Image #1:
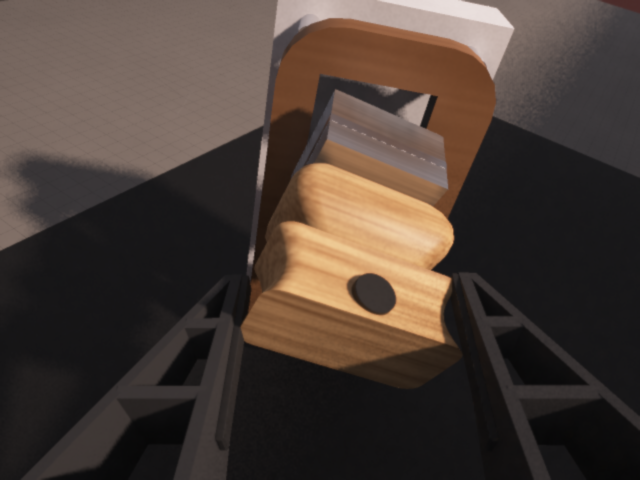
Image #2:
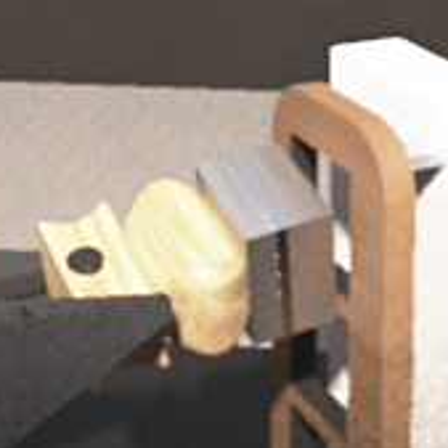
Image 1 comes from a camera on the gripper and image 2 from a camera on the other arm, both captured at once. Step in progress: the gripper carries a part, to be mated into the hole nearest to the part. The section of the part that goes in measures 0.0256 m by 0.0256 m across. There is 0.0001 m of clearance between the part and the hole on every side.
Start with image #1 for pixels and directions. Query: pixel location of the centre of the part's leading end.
x=363, y=153

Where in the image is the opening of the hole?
x=365, y=138

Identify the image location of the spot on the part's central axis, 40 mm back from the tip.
x=352, y=296

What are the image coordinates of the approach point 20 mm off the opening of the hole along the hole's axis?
x=369, y=187

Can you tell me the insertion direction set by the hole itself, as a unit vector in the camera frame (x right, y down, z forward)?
[0.03, -0.65, 0.76]

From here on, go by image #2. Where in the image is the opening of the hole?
x=318, y=213

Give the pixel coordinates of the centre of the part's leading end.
x=309, y=228

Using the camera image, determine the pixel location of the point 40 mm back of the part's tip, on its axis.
x=115, y=288

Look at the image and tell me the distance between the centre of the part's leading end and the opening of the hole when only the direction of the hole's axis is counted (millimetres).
2.2 mm

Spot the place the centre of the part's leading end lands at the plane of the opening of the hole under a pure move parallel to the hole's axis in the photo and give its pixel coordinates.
x=319, y=226

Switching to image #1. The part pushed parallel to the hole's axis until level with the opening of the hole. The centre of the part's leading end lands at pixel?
x=363, y=148

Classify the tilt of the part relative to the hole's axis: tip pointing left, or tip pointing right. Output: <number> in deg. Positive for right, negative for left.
5

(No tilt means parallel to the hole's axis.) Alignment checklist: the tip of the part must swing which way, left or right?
left

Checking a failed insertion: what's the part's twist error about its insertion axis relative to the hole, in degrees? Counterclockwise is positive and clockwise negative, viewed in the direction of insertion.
-13°

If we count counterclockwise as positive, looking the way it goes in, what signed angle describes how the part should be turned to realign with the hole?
13°

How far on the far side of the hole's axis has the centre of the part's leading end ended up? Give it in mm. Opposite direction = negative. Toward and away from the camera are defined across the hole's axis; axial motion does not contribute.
2.5

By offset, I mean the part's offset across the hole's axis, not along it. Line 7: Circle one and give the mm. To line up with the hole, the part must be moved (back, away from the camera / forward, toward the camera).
Forward, toward the camera, 2.5 mm

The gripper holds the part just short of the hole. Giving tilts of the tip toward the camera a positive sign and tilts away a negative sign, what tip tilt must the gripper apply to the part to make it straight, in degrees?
-8°

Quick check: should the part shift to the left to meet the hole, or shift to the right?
It should shift to the right.

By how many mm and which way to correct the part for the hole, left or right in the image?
0.6 mm right

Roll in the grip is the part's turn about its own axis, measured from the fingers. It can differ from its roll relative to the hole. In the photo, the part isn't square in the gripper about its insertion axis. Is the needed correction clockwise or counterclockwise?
Counterclockwise

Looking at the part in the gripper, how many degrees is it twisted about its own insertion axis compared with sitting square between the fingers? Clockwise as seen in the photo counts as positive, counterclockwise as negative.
25°
